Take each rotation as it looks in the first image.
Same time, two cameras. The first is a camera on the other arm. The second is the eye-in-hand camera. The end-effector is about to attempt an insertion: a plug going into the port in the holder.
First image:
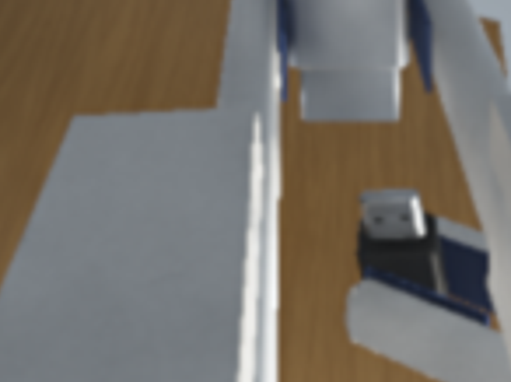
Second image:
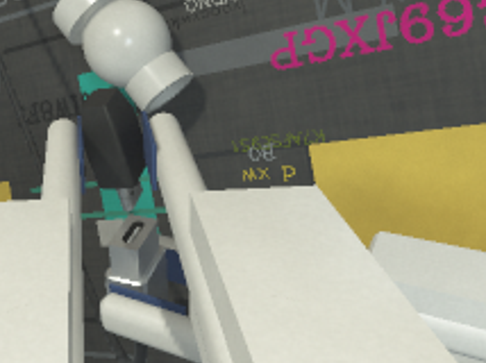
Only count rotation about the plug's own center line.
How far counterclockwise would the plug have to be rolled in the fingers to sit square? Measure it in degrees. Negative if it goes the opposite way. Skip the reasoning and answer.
-24.4

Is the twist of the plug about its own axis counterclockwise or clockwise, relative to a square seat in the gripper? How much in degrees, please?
Counterclockwise, 24.4 degrees

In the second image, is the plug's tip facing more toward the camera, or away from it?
Away
